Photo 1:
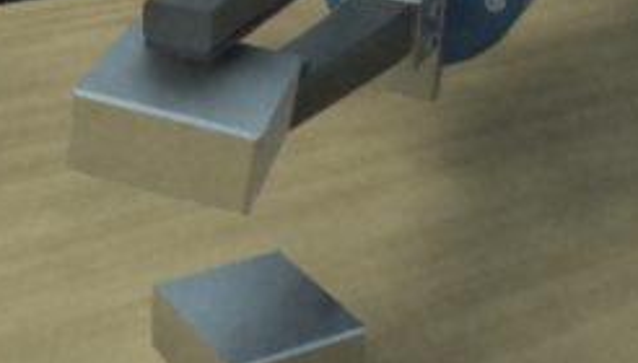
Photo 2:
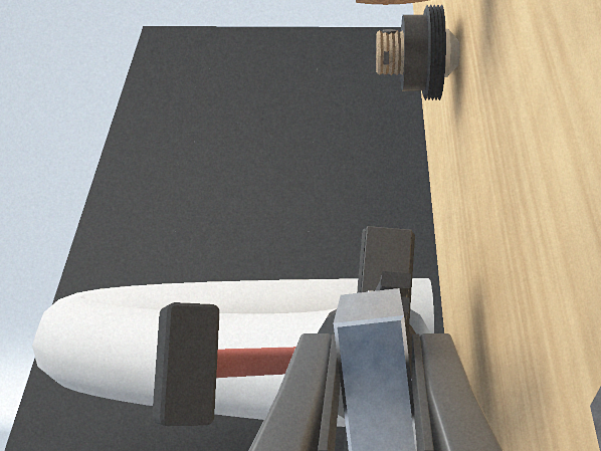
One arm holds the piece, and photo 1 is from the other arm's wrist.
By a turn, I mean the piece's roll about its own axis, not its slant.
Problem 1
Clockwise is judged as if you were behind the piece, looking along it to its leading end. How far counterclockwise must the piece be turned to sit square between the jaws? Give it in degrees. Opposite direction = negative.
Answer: -6
